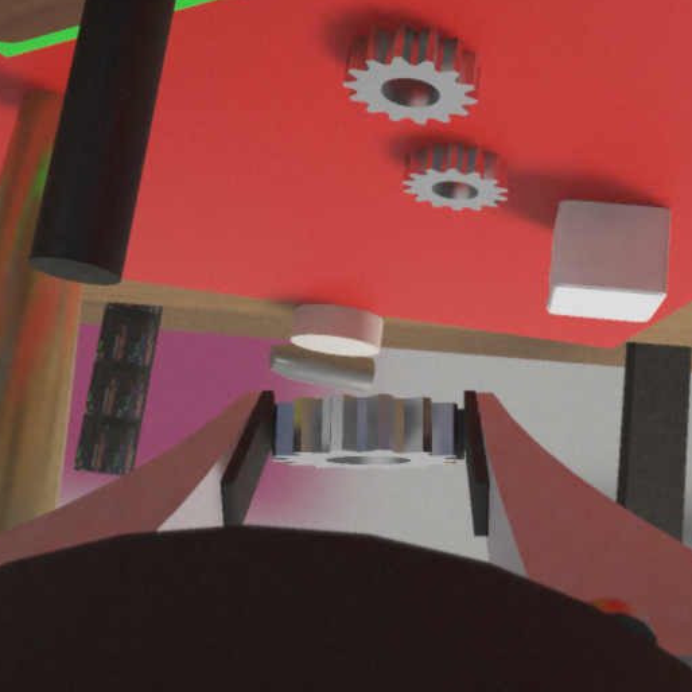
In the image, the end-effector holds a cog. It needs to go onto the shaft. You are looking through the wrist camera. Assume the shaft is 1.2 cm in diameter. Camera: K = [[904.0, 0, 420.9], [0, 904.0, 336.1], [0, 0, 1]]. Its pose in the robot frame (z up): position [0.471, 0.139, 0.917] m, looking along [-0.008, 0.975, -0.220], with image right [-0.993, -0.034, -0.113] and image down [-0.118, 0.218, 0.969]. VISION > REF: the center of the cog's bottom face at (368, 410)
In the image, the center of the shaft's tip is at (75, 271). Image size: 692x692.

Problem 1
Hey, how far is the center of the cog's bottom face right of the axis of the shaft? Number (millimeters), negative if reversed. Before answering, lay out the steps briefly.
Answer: Leading end at (368, 410), shaft at (75, 271)
Gap along the axis ≈ 12.2 mm
Pushed straight on, it lands at (379, 329)
Its miss has a component of 308.4 px right
Scale that way ≈ 7.2 px/mm
Offset = 308.4 / 7.2 = 42.8 mm
So: 42.8

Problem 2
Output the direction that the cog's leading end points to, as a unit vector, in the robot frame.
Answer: [0.11, 0.02, -0.99]

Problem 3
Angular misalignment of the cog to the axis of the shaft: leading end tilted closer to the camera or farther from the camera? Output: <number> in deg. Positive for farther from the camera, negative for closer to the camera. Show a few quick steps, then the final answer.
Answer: Leading end at (368, 410)
10 mm back along its center line: (367, 479)
If it were straight, that would be at (360, 478)
The difference has a component of 0.5 px closer to the camera
At about 1.24 px/mm, that's 0.5 / 1.24 = 0.4 mm
Its rear end leans asin(0.4 / 10) = 2° that way, so its leading end points farther from the camera
So: 2

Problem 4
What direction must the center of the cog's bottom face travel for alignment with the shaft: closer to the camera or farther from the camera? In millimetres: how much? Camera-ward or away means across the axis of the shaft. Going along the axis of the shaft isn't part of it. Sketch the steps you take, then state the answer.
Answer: Leading end at (368, 410), shaft at (75, 271)
Gap along the axis ≈ 12.2 mm
Pushed straight on, it lands at (379, 329)
Its miss has a component of 6.9 px farther from the camera
Scale that way ≈ 1.61 px/mm
Offset = 6.9 / 1.61 = 4.3 mm
So: Closer, 4.3 mm

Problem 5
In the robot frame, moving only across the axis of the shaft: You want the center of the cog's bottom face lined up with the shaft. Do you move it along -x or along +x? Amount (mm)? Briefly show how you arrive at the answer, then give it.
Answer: Move right ≈ -42.9 mm, along [-0.98, 0.20, 0.00]
Move farther from the camera ≈ -4.3 mm, along [0.20, 0.98, 0.00]
x: -42.9 × -0.98 + -4.3 × 0.2 = 41.2 mm
So: +x, 41.2 mm

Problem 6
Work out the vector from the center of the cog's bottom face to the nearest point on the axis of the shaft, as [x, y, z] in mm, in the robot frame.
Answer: [41.1, -12.8, 0.0]
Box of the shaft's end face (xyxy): [27, 257, 121, 285]
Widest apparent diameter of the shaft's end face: 95 px
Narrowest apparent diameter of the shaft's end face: 20 px
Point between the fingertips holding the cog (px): (369, 412)
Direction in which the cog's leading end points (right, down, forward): [0.00, -0.97, 0.23]
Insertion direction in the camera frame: [0.11, -0.97, 0.22]
